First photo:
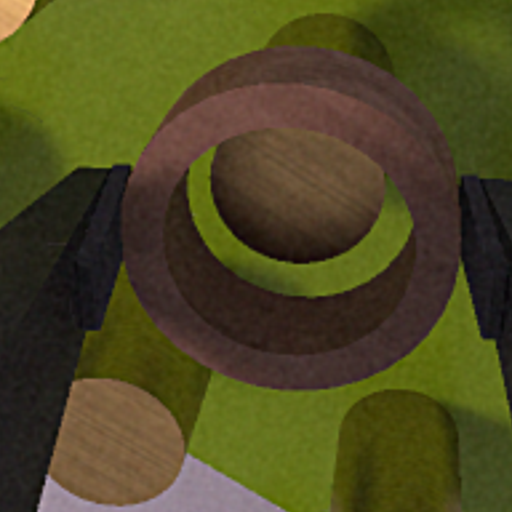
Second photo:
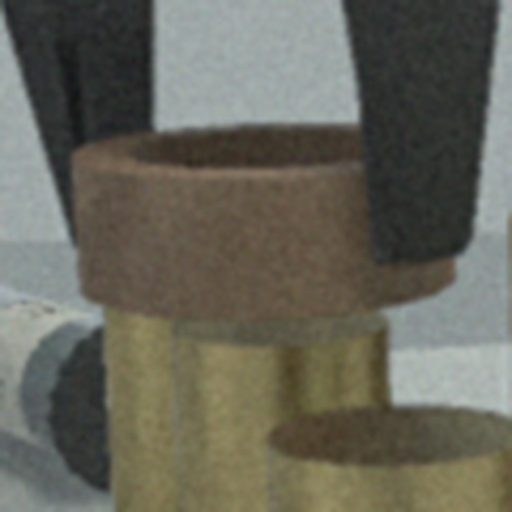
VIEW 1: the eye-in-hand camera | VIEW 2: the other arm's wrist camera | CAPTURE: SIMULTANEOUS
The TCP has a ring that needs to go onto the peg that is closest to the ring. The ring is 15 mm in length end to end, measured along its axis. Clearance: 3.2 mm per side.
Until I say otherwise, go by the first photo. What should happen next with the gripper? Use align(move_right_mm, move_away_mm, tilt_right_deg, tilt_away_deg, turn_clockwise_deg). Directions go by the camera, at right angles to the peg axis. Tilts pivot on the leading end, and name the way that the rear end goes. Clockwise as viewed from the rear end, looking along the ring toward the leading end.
align(-0.9, 0.7, 0, 0, 0)

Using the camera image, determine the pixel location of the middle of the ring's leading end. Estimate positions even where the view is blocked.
(301, 195)

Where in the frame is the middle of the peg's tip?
(297, 185)

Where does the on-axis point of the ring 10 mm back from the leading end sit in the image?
(292, 229)

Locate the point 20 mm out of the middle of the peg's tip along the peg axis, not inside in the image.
(278, 254)

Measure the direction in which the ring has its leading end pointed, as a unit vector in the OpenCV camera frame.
[0.08, -0.41, 0.91]

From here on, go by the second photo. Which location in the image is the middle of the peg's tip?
(279, 323)

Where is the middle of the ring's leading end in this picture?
(268, 283)

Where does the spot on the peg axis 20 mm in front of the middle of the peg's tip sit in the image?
(272, 136)

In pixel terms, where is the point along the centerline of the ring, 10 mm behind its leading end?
(265, 190)

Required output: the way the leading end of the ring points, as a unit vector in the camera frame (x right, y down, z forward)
[0.02, 0.99, 0.15]

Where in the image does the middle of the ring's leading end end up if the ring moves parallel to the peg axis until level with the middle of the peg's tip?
(269, 322)

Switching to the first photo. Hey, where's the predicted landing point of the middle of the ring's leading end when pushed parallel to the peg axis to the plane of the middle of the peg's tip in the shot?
(305, 182)
